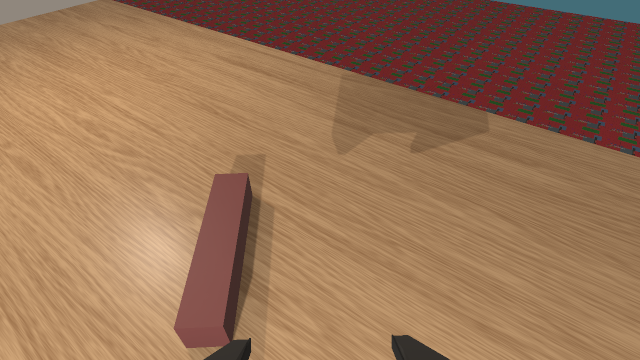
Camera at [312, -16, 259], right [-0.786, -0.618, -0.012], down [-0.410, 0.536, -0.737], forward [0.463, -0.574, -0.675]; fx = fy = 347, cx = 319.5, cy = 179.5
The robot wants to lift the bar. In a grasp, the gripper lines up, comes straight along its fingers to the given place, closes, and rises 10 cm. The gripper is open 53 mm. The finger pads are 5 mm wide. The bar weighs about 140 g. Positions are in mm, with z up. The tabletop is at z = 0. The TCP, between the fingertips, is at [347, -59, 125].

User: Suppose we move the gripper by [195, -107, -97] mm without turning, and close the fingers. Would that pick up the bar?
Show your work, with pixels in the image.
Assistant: Open fingertips: [208, 175] and [261, 174]
Their height above the table: 28 mm
Way in: clear.
The fingers overlap it by 8 mm from their tips.
Width at the pads: 32 mm
Once gripped, the pads press on it head-on.
Weight: about 140 g
Center of mass: [222, 246]
The pads can hold that.
Answer: Yes.

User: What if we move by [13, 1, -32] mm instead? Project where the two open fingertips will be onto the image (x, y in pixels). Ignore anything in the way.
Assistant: [240, 356] and [356, 353]

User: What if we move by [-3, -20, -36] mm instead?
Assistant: [297, 346] and [408, 343]
